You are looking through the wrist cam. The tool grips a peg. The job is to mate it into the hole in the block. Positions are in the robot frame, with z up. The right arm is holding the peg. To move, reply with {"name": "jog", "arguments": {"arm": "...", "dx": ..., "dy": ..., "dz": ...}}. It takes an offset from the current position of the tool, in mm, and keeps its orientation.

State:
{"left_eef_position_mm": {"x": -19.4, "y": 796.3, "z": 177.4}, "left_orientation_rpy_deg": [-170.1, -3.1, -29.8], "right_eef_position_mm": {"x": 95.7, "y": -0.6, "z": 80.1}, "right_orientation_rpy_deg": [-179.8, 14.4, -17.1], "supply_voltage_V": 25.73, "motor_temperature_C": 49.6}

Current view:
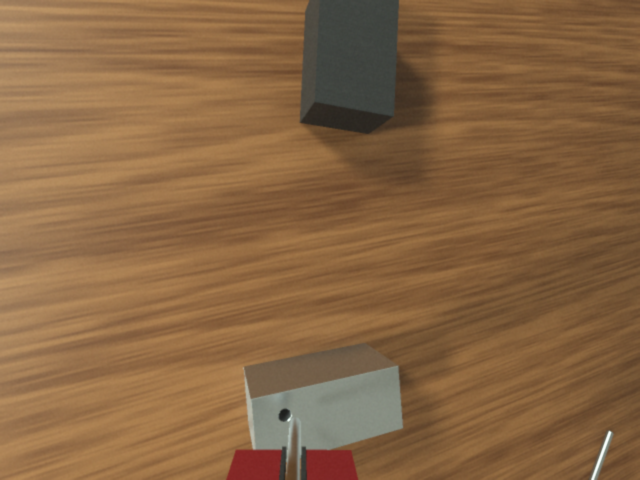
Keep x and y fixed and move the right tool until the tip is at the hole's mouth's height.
{"name": "jog", "arguments": {"arm": "right", "dx": 0.0, "dy": 0.0, "dz": -9.1}}

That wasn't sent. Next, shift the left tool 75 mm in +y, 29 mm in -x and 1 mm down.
{"name": "jog", "arguments": {"arm": "left", "dx": -29.0, "dy": 75.0, "dz": -1.0}}
